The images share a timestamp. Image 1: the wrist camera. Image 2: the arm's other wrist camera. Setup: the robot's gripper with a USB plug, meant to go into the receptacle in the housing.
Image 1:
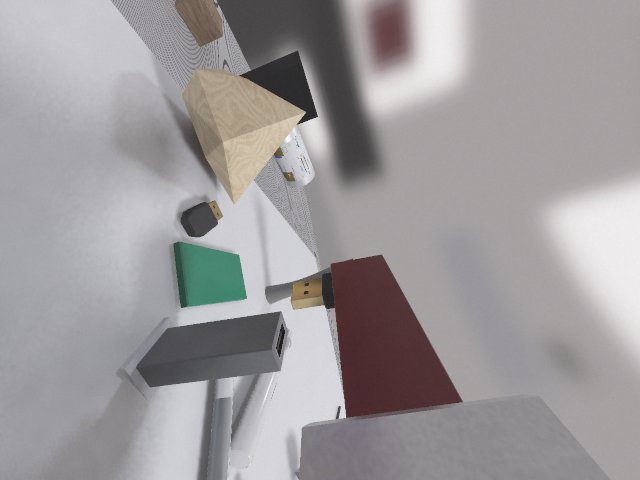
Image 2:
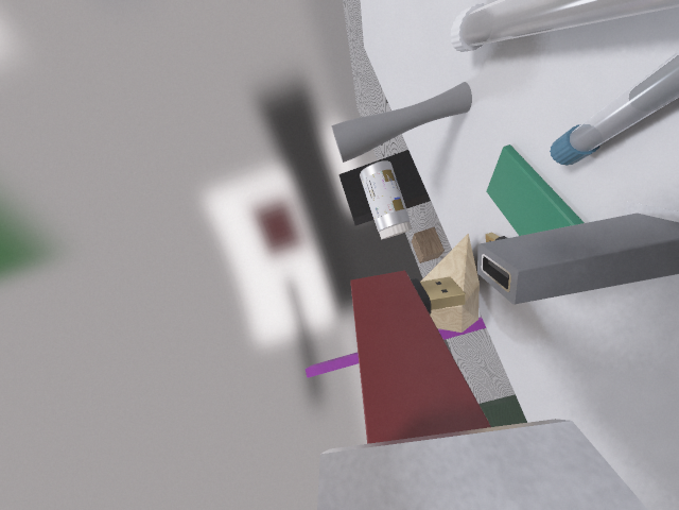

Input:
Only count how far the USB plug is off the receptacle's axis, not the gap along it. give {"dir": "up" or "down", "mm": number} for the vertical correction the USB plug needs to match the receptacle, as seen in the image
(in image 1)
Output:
{"dir": "down", "mm": 15.0}
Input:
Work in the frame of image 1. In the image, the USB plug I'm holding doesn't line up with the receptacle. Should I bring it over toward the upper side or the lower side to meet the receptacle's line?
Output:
lower
